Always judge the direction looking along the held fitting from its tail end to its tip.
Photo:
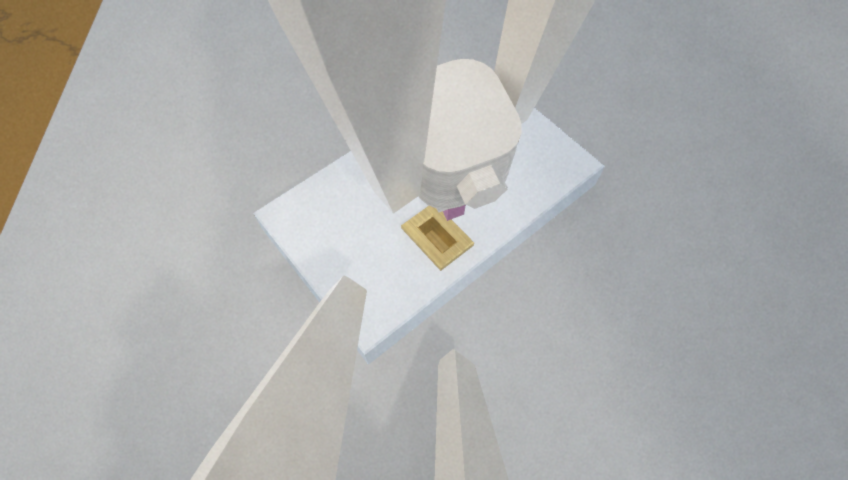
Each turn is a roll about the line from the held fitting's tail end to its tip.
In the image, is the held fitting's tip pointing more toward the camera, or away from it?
Away
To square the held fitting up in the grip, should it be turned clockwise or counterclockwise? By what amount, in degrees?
Counterclockwise, 17.7°
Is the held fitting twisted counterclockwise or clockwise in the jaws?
Clockwise
